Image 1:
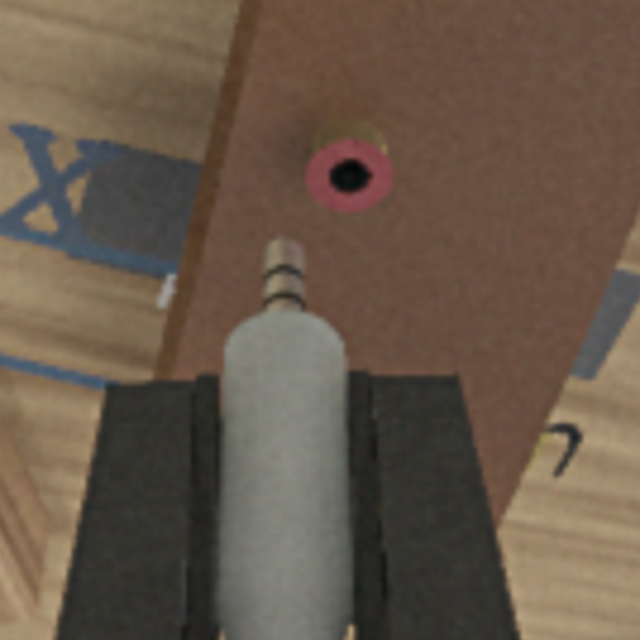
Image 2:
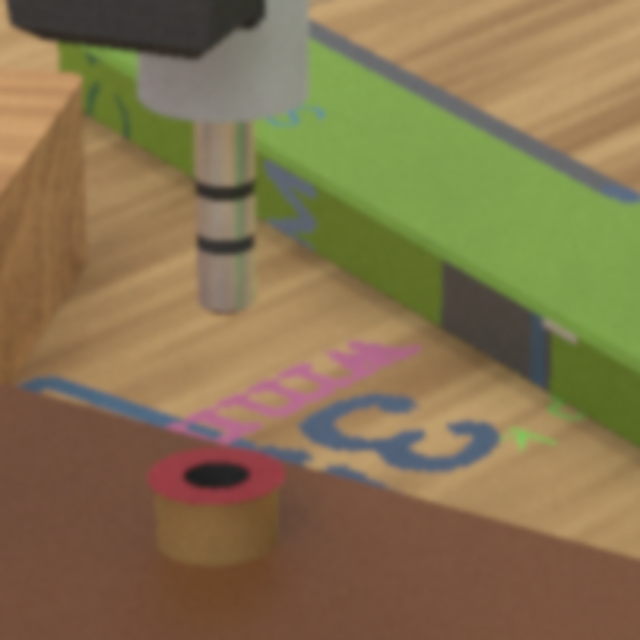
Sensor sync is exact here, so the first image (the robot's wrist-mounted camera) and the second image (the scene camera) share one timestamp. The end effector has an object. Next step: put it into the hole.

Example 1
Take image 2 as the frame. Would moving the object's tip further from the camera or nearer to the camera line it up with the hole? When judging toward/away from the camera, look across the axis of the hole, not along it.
Nearer
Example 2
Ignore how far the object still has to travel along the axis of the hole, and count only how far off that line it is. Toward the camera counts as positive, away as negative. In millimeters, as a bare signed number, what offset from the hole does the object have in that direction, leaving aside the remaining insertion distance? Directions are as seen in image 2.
-6
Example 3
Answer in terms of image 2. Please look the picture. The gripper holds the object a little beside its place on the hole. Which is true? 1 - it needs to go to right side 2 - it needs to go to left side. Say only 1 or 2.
2
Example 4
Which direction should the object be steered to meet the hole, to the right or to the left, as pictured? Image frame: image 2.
It should be steered to the left.
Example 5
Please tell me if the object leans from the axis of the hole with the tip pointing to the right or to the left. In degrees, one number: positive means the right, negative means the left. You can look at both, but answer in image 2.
-0.2
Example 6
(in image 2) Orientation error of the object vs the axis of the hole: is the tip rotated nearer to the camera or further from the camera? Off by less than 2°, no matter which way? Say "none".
none
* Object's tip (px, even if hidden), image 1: (283, 250)
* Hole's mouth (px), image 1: (349, 176)
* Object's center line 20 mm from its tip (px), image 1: (284, 407)
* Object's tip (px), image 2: (226, 308)
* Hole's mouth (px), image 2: (216, 475)
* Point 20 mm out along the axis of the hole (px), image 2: (211, 167)
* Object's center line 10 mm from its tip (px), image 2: (224, 155)
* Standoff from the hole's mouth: 8 mm
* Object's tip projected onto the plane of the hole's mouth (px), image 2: (228, 430)
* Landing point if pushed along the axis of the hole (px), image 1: (282, 194)
